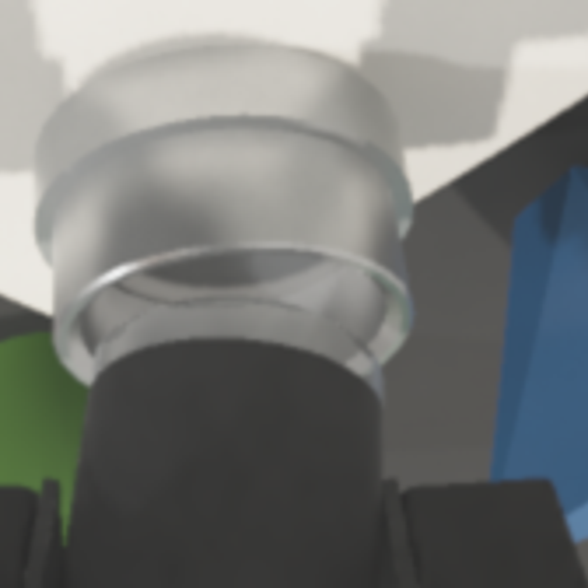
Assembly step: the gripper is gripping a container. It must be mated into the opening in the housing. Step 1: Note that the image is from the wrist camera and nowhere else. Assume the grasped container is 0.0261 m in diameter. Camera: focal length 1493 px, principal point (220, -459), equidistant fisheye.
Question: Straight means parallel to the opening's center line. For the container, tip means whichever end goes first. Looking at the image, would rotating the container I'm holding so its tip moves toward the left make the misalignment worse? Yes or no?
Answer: No
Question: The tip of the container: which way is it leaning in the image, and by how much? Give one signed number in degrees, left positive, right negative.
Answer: -8°
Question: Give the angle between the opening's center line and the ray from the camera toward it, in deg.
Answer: 61°
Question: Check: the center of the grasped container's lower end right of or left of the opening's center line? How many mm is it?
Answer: right, 0.2 mm
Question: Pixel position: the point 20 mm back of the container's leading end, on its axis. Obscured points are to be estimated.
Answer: (223, 550)
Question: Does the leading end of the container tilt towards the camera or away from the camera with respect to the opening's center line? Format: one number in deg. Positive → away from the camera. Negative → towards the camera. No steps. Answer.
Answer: 4
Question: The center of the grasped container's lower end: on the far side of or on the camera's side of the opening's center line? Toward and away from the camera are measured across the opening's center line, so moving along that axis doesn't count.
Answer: camera's side
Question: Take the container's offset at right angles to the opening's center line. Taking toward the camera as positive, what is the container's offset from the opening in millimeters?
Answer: 1.8 mm
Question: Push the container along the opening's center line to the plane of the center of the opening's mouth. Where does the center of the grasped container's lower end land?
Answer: (236, 329)
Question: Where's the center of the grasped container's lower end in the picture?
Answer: (239, 360)
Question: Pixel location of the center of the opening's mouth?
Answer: (235, 339)
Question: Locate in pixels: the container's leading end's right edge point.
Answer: (360, 362)
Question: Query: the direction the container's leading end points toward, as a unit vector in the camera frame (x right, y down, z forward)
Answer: [0.07, -0.45, 0.89]
